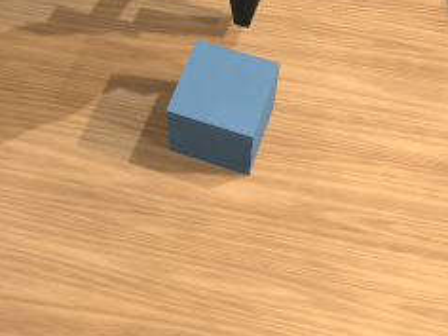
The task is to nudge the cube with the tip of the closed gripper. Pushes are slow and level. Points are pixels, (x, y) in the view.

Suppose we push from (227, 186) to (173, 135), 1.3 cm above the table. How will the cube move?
It slides, and turns clockwise by about 20° (seen from above).
